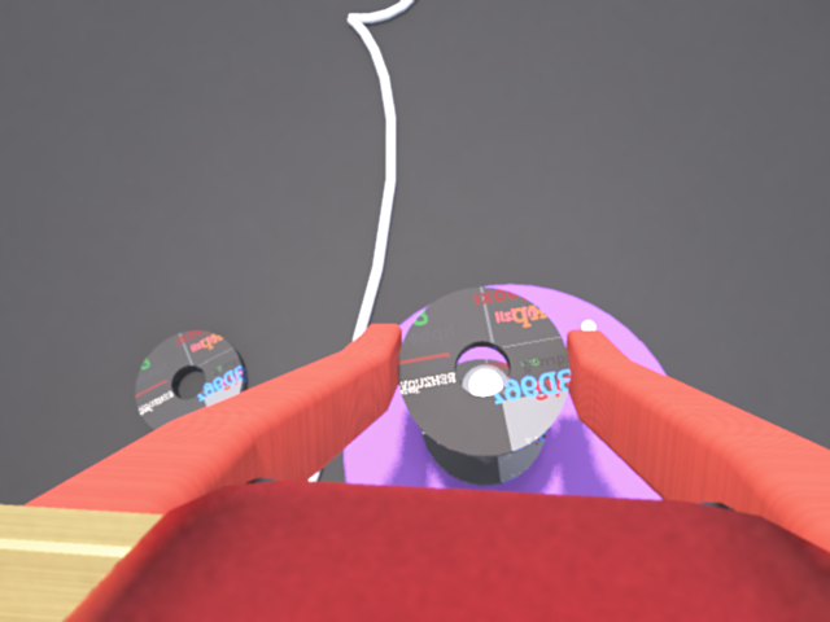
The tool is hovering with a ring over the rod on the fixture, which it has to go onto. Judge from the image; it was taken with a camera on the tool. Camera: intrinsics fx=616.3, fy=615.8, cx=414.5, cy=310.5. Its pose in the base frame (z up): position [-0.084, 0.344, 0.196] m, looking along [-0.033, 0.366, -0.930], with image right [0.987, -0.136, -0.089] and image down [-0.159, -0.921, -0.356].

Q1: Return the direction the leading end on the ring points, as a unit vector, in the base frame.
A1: [0.01, 0.06, -1.00]
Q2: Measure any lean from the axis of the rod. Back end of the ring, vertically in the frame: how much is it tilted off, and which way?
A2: 3.6°, down
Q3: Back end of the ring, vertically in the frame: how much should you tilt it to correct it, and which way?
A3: 3.6°, up
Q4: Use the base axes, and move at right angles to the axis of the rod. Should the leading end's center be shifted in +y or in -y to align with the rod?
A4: -y
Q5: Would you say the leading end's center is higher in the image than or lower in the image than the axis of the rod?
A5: Higher
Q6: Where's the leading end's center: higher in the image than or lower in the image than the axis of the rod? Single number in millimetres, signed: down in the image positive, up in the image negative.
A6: -1
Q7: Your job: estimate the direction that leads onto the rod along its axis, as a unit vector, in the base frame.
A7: [0.00, 0.00, -1.00]
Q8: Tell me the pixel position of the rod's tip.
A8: [485, 385]
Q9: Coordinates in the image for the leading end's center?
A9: [482, 373]
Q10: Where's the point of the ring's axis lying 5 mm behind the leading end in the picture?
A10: [482, 368]
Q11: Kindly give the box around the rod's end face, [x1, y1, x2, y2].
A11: [469, 369, 502, 401]
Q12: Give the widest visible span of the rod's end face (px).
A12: 32 px
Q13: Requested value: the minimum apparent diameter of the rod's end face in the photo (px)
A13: 31 px
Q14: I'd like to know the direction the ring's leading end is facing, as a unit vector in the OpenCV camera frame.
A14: [0.09, 0.30, 0.95]
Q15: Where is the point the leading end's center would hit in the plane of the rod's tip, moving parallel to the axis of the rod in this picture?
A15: [481, 379]
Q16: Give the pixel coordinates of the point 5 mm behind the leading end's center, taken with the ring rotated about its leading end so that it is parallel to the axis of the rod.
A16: [482, 366]
